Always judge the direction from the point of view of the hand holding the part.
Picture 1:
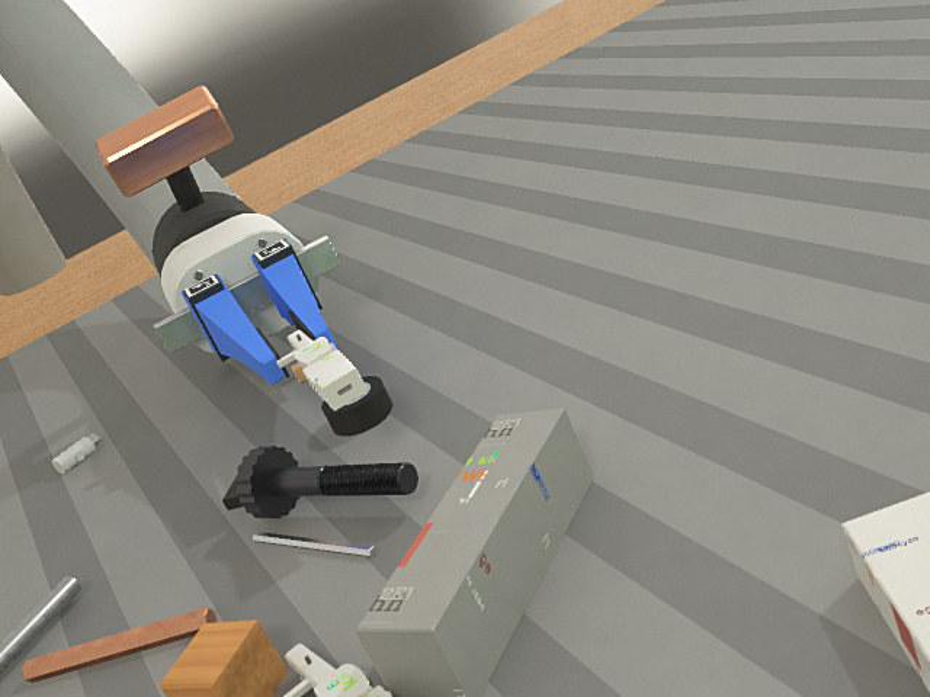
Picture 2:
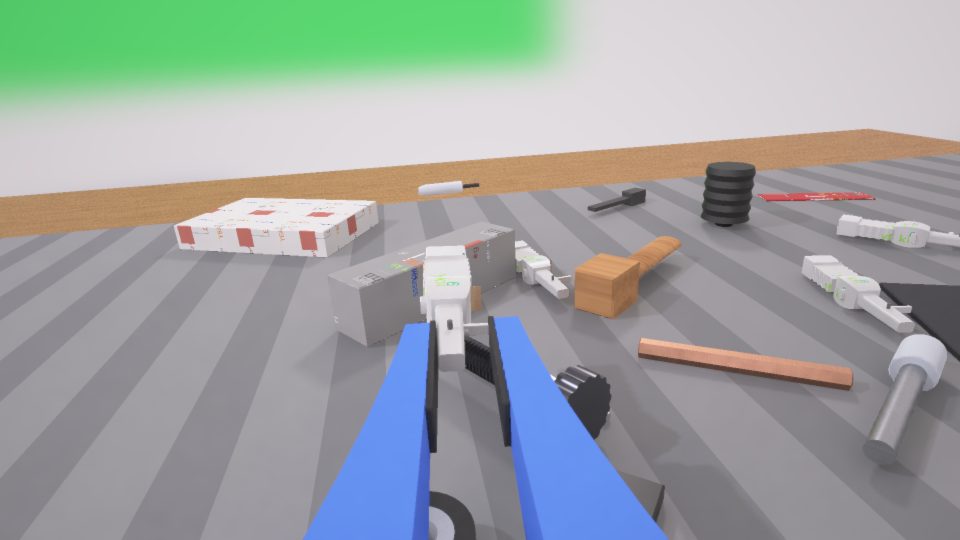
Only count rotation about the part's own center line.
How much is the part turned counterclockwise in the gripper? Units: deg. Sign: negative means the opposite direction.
-2
